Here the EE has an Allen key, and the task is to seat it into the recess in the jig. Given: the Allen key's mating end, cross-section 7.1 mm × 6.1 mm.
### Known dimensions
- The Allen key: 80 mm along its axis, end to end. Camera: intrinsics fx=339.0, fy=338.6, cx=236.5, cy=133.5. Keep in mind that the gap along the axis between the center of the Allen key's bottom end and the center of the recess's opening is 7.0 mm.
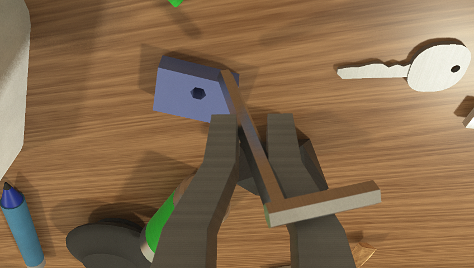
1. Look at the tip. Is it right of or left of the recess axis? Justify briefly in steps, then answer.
Tip at x=224, y=75, recess at x=198, y=93
Gap along the axis ≈ 7.0 mm
Pushed straight in, it lands at x=225, y=66
Its miss has a component of 23.0 px right
Scale that way ≈ 2.15 px/mm
Offset = 23.0 / 2.15 = 10.7 mm
Final answer: right

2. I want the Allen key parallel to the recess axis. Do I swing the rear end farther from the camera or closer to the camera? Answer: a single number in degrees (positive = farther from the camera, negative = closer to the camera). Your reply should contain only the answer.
9

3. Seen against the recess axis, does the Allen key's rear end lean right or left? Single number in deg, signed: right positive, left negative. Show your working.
Tip at x=224, y=75
50 mm back along its center line: x=253, y=148
If it were straight, that would be at x=215, y=162
The difference has a component of 35.0 px right
At about 3.05 px/mm, that's 35.0 / 3.05 = 11.5 mm
Its rear end leans asin(11.5 / 50) = 13° that way, so its tip points left
Final answer: 13

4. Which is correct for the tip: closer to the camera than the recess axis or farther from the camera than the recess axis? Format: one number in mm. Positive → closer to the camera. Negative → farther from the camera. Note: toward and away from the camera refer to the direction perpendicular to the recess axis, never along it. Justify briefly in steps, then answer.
Tip at x=224, y=75, recess at x=198, y=93
Gap along the axis ≈ 7.0 mm
Pushed straight in, it lands at x=225, y=66
Its miss has a component of 31.0 px closer to the camera
Scale that way ≈ 1.75 px/mm
Offset = 31.0 / 1.75 = 17.7 mm
Final answer: 17.7

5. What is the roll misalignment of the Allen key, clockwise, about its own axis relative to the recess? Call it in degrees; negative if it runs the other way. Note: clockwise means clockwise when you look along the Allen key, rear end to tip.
-18

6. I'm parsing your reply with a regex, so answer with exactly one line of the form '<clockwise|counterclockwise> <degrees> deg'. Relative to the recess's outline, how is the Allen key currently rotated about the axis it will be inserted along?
counterclockwise 18 deg
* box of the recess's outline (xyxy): [190, 87, 205, 99]
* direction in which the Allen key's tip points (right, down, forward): [-0.22, -0.60, 0.77]
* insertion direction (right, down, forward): [0.04, -0.70, 0.72]
